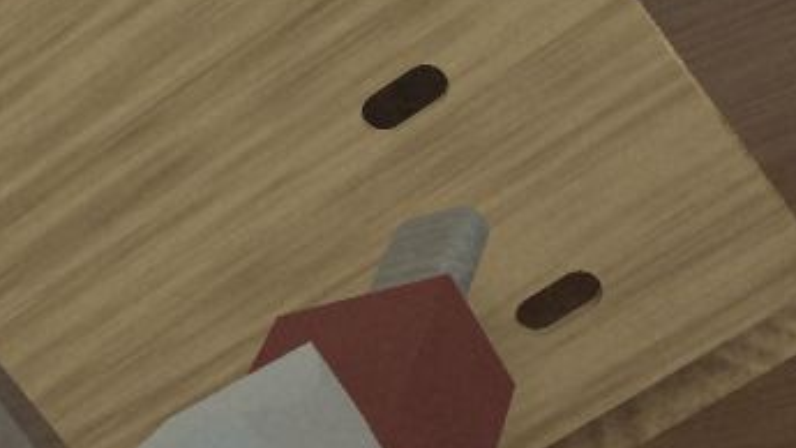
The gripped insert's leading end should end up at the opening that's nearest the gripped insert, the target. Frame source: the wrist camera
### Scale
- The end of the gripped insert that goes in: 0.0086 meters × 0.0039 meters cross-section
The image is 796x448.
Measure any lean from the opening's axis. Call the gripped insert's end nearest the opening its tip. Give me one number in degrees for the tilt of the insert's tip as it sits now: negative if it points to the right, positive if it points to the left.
-19°
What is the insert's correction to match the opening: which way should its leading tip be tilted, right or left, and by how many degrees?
Left, 19 degrees
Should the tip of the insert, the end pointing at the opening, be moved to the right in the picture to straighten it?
No
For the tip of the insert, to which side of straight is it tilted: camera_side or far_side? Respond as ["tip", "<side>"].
["tip", "camera_side"]
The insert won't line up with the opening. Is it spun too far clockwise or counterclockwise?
It's spun 8° too far clockwise.
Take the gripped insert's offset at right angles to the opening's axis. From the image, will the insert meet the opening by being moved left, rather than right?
Yes
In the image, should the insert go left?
Yes
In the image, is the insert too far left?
No
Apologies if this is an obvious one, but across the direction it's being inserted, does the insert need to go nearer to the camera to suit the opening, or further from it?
nearer
